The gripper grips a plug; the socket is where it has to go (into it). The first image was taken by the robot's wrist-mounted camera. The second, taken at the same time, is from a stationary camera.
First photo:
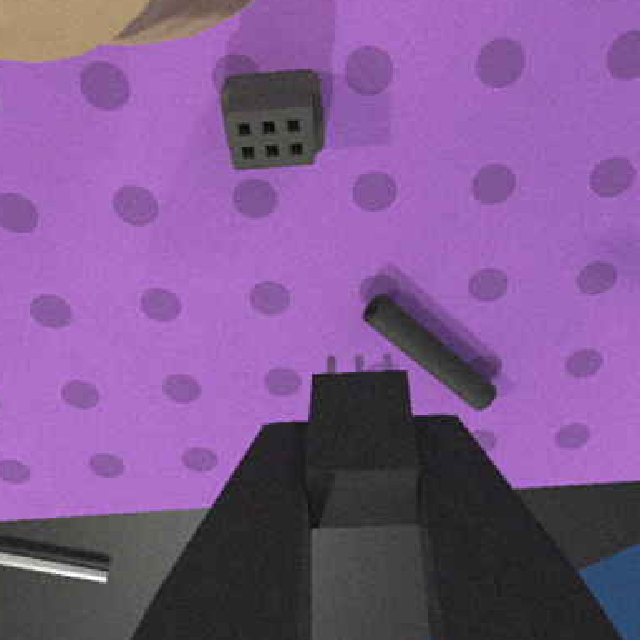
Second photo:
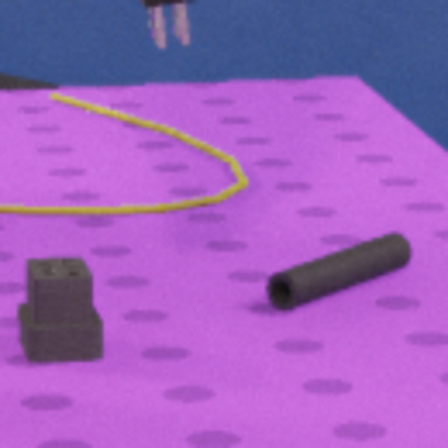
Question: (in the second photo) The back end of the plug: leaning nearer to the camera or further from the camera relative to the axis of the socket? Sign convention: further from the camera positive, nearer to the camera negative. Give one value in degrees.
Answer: -1
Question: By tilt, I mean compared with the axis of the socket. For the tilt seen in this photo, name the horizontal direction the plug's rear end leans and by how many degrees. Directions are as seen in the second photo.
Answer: Left, 7°
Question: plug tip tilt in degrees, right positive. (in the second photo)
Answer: 7
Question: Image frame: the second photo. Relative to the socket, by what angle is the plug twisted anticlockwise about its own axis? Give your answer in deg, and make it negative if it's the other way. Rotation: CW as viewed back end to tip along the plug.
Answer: -2
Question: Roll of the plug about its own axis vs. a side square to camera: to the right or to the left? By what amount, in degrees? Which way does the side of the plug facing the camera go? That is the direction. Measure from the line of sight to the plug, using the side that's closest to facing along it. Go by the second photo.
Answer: Hard to tell from this view: probably between 12° left and 18° right. A closer look or another angle would help.
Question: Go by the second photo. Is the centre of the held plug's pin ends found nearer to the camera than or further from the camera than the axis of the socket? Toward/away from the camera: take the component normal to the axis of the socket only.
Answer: further
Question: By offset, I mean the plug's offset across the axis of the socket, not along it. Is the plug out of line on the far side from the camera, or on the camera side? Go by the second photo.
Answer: On the far side from the camera, 19 mm.
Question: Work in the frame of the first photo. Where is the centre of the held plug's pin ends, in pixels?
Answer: (359, 369)
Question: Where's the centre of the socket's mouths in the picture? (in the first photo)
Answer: (270, 139)
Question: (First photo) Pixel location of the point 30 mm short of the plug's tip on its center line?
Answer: (362, 474)
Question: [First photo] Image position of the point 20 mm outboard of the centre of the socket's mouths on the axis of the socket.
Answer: (264, 181)
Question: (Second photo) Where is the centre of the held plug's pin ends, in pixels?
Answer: (170, 40)
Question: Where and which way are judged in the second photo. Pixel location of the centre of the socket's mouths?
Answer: (58, 267)
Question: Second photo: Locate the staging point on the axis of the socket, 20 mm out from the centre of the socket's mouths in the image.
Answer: (57, 175)
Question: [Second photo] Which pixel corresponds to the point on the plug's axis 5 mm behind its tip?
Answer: (168, 17)
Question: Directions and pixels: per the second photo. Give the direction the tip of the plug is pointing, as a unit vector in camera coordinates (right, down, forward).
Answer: [0.13, 0.91, 0.39]
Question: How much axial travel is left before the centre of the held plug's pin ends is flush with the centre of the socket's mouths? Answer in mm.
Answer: 45 mm
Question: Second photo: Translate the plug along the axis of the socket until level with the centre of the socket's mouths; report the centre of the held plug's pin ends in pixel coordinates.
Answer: (171, 243)
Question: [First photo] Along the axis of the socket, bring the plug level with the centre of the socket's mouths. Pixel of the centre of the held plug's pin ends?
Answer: (353, 248)
